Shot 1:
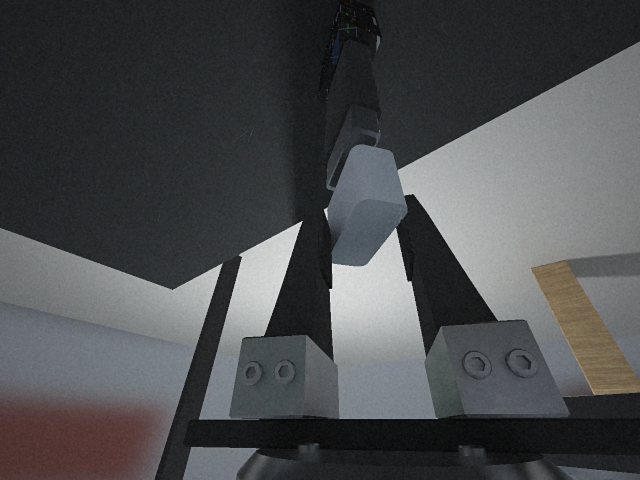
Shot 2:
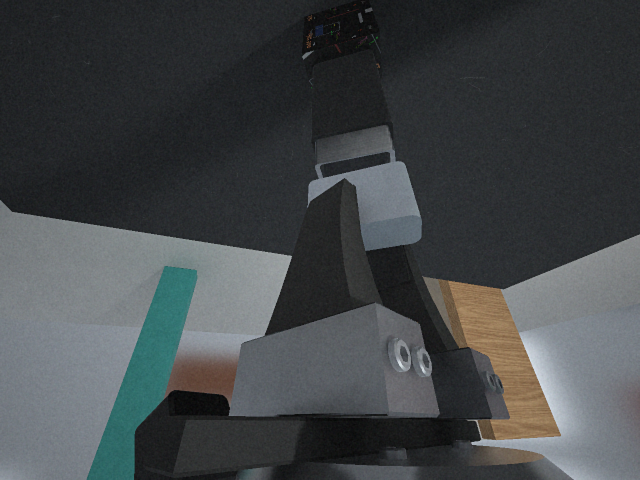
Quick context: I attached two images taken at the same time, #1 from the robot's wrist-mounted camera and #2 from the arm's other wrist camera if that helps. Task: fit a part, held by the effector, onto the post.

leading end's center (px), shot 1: (356, 186)
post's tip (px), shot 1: (350, 164)
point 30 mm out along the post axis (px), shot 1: (352, 209)
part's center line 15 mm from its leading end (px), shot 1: (359, 210)
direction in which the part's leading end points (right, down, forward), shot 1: [0.00, -0.80, 0.59]
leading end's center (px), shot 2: (357, 185)
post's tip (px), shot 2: (355, 167)
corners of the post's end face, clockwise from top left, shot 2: (313, 164), (395, 148), (395, 170), (320, 184)
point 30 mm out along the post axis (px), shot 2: (360, 215)
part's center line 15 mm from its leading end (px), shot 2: (360, 210)
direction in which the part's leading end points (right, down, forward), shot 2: [0.00, -0.80, 0.59]
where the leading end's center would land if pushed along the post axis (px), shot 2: (354, 164)
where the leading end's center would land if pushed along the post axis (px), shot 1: (355, 165)

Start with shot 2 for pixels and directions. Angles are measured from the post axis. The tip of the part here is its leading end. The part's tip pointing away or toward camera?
away

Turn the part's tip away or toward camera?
toward

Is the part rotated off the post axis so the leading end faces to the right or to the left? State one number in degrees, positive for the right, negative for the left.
0

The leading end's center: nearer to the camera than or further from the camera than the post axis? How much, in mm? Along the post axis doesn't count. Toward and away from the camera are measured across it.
2 mm nearer

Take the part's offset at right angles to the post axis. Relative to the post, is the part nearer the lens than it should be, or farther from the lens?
Nearer

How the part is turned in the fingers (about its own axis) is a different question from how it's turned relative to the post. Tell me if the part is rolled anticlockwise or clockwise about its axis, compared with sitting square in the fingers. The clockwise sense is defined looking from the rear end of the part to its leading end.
clockwise

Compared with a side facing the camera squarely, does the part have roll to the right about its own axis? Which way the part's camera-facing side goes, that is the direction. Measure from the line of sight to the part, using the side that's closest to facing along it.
no

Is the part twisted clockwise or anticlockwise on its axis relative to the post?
anticlockwise

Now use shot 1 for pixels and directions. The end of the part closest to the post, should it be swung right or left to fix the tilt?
It should be swung right.
